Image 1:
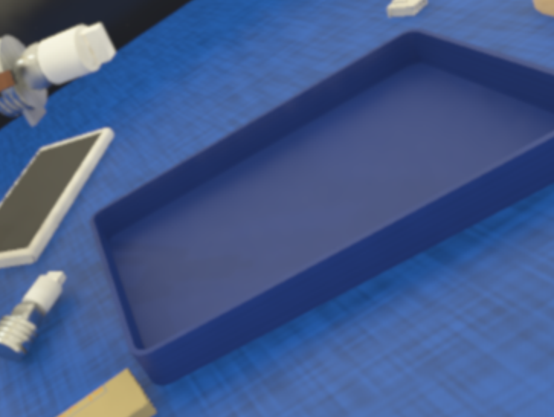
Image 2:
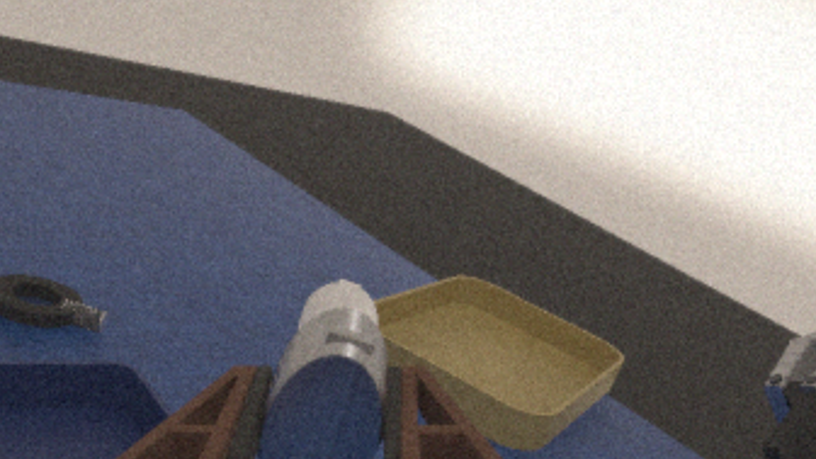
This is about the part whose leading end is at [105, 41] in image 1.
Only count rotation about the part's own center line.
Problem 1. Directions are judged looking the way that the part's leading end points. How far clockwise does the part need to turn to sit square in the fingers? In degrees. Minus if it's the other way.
-19
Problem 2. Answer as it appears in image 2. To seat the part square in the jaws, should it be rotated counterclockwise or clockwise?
counterclockwise
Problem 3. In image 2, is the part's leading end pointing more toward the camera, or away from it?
away
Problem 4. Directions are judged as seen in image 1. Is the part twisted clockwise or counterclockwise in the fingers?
counterclockwise
